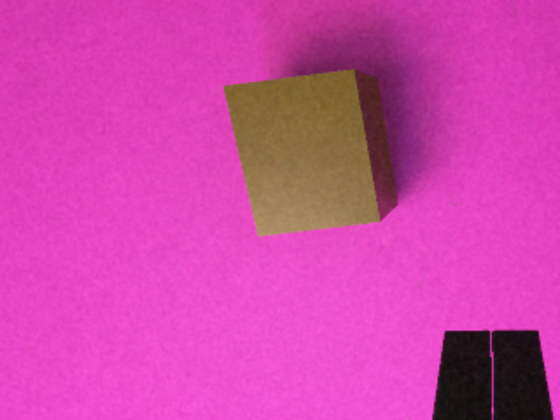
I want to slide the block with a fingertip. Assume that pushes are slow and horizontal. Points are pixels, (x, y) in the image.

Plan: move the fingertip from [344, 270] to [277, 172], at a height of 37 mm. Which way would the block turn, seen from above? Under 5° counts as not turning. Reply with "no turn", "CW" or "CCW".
CW
